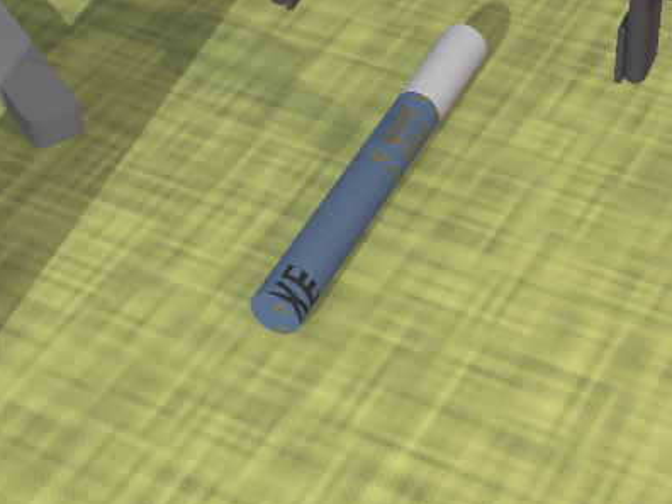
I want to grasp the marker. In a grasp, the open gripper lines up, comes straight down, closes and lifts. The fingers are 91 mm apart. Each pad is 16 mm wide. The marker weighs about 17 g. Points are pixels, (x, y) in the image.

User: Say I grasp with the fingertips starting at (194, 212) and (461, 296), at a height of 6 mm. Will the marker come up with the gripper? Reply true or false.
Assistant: true
